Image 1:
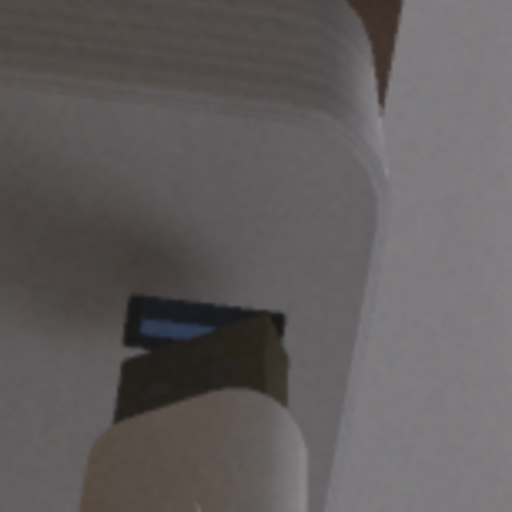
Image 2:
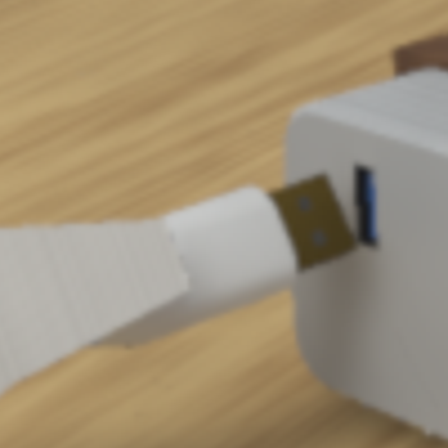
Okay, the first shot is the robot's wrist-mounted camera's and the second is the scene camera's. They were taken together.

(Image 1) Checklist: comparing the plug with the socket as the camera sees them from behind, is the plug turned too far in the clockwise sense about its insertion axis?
No
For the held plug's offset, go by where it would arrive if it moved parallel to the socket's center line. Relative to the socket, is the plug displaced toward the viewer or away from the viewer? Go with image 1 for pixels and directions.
Toward the viewer
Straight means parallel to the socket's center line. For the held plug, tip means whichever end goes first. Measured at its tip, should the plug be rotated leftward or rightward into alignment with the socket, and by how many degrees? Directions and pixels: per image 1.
Leftward, 3°
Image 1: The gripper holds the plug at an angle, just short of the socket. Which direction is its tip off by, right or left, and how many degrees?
Right, 3 degrees
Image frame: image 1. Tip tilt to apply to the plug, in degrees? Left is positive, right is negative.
+3°
